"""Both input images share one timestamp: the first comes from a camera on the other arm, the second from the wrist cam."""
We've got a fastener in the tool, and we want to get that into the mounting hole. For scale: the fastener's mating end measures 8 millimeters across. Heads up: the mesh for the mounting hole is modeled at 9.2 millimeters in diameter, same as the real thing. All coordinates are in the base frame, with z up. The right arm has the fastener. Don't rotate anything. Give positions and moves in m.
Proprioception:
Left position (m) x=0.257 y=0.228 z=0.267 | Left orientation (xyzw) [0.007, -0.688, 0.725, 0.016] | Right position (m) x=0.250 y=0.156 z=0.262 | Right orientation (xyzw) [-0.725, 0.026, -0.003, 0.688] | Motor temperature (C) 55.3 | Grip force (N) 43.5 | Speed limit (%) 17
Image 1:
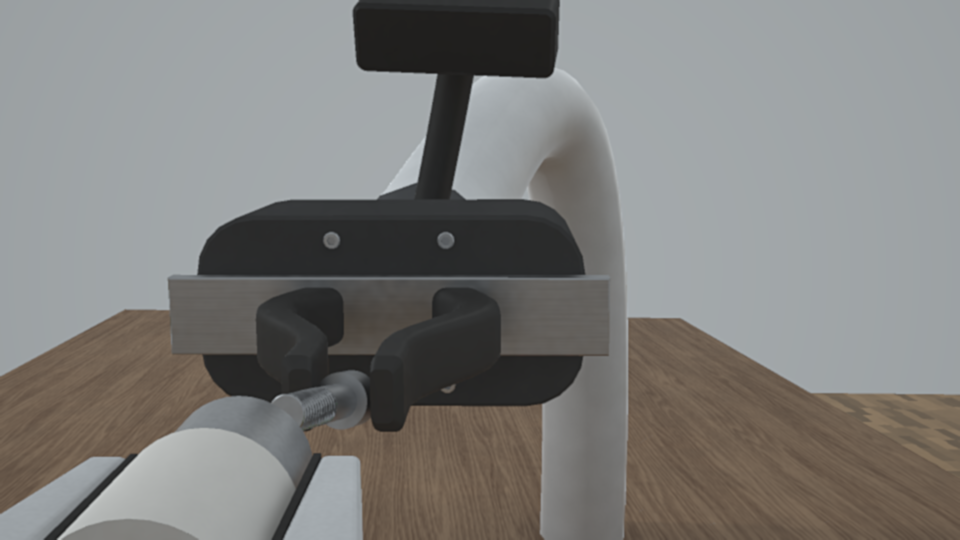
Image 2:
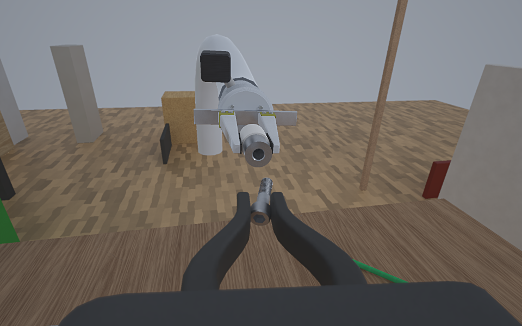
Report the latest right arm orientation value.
[-0.725, 0.026, -0.003, 0.688]

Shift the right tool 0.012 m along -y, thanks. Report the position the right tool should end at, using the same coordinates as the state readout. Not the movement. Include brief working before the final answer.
Now at x=0.250 y=0.156 z=0.262
Move by x=0.000 y=-0.012 z=0.000
x: 0.250 + 0.000 = 0.250
y: 0.156 - 0.012 = 0.144
z: 0.262 + 0.000 = 0.262
Final answer: x=0.250 y=0.144 z=0.262
